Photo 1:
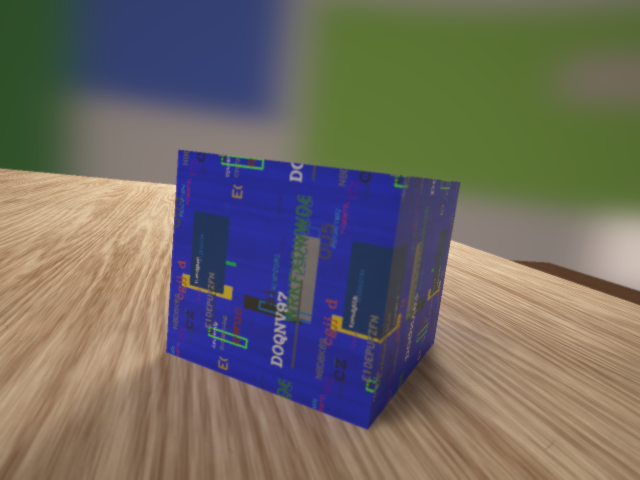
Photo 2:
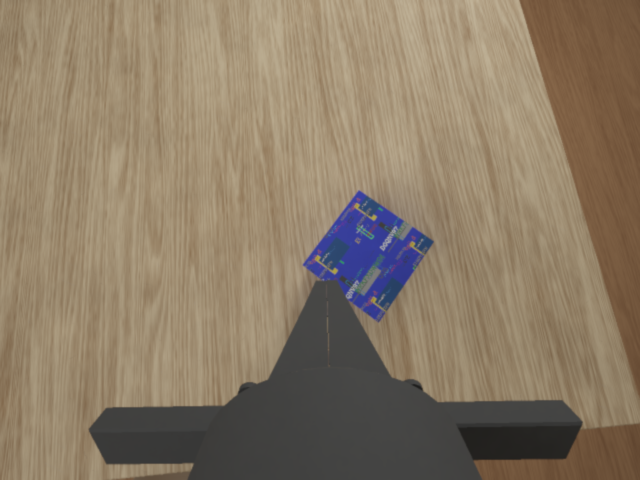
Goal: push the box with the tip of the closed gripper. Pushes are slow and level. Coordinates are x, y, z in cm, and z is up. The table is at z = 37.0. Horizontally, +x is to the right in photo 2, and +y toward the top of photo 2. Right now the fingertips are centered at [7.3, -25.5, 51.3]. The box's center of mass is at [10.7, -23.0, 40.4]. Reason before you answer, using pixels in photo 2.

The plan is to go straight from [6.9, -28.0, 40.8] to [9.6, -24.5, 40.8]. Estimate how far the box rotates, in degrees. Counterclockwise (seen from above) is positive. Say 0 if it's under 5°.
Center of mass: [362, 257]
Path: [322, 313] to [351, 273]
The line of the push goes through the center of mass.
That leaves almost no lever to turn it.
Answer: 0
